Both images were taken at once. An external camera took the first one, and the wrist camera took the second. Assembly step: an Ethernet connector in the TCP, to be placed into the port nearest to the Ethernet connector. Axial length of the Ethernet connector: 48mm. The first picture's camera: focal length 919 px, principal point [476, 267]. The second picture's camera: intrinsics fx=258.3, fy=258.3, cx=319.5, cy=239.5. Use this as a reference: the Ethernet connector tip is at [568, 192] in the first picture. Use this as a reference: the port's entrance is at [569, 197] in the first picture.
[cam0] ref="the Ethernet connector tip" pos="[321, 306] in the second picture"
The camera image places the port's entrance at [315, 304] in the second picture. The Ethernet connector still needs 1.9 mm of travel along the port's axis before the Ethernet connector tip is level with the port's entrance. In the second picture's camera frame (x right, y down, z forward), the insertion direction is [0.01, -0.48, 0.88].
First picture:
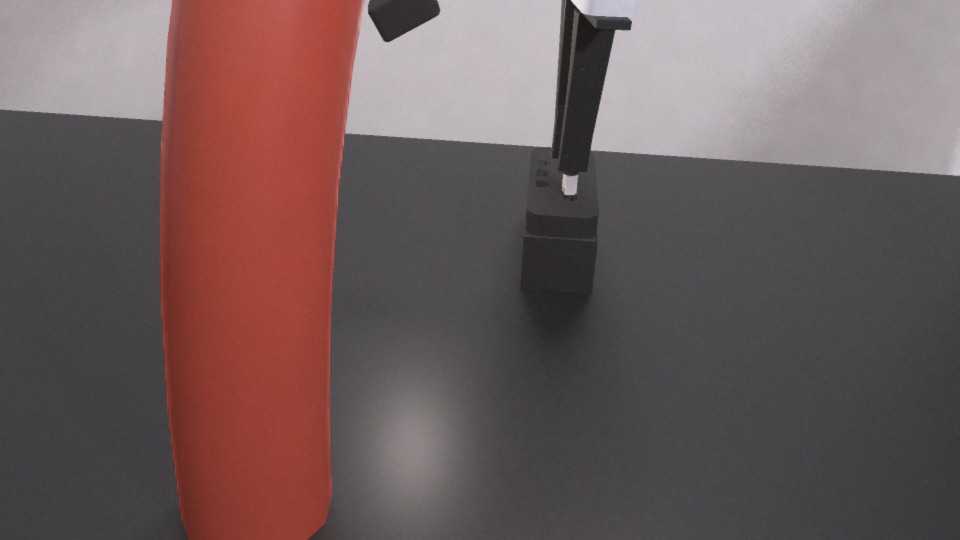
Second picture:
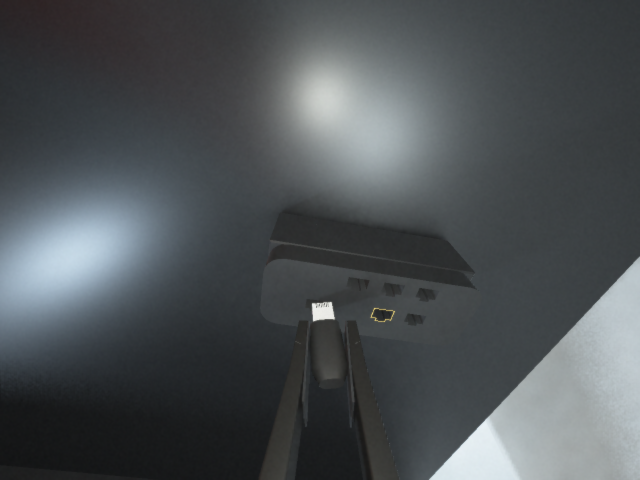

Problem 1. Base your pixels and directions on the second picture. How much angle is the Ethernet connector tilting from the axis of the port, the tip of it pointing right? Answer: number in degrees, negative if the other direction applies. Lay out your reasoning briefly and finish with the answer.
Tip at [321, 306]
30 mm back along its center line: [327, 349]
If it were straight, that would be at [321, 349]
The difference has a component of 6.0 px right
At about 2.0 px/mm, that's 6.0 / 2.0 = 3.0 mm
Its rear end leans asin(3.0 / 30) = 6° that way, so its tip points left
Answer: -6
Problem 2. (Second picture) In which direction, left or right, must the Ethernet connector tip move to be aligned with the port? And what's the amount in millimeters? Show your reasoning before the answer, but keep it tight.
Tip at [321, 306], port at [315, 304]
Gap along the axis ≈ 1.9 mm
Pushed straight in, it lands at [321, 304]
Its miss has a component of 6.1 px right
Scale that way ≈ 1.64 px/mm
Offset = 6.1 / 1.64 = 3.7 mm
Answer: 3.7 mm left
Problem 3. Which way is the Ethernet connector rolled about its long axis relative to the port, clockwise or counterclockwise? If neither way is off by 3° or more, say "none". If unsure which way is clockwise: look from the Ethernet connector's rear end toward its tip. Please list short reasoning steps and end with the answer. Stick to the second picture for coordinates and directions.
Across its tip, its midline runs from [312, 307] to [331, 305]
Matched to the port, that would run from [312, 306] to [331, 307]
So it's rolled about 11° counterclockwise
Answer: Counterclockwise
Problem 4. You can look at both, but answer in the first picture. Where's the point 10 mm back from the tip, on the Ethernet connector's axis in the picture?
[569, 179]
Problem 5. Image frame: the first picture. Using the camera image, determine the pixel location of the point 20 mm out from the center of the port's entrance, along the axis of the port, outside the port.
[571, 171]
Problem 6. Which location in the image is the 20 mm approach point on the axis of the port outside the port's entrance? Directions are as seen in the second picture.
[314, 330]
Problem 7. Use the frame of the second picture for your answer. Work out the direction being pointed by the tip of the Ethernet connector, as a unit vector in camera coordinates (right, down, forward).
[-0.09, -0.49, 0.87]
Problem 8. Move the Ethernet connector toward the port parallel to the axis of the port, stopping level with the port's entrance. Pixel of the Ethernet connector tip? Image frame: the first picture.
[567, 195]
